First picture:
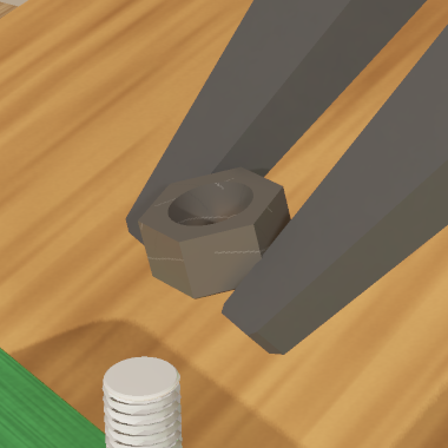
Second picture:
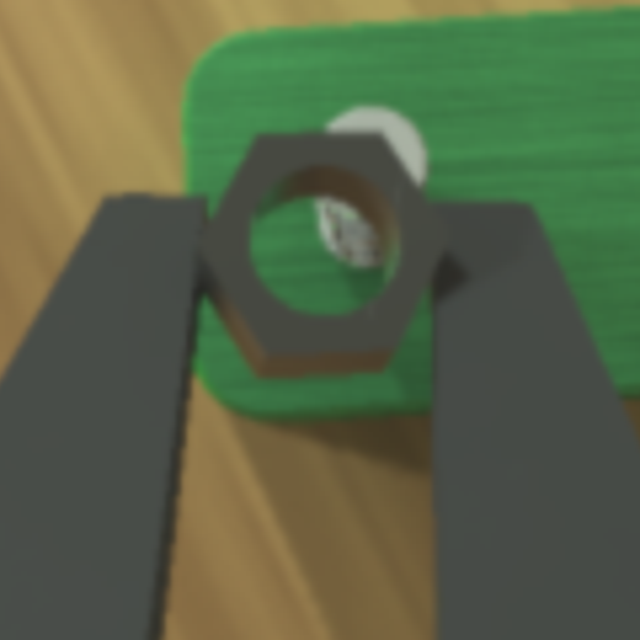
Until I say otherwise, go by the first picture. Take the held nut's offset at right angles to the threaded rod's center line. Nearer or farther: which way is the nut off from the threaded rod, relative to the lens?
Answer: Farther
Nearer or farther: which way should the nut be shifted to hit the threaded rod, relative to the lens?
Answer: Nearer
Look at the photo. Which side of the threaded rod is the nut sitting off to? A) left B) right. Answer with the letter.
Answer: B
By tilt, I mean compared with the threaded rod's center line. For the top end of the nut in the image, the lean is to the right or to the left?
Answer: left
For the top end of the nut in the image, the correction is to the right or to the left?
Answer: right
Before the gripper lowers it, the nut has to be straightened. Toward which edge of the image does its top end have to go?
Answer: Right
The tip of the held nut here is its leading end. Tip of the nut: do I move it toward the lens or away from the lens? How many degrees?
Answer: Away from the lens, 2°
